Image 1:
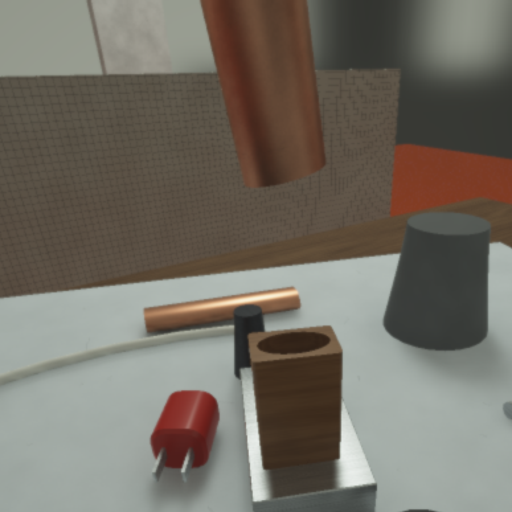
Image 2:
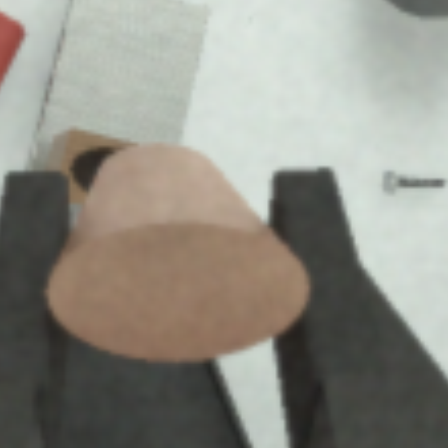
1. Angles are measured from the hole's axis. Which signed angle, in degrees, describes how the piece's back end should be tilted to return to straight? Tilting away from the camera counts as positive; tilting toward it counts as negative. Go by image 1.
+9°
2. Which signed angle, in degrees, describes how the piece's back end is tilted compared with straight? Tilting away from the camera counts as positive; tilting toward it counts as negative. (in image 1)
-9°
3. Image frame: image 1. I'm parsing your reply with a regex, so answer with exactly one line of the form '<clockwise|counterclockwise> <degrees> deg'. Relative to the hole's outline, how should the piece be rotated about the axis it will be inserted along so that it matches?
clockwise 14 deg
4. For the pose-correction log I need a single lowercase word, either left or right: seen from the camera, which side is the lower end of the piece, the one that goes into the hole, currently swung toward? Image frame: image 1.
right
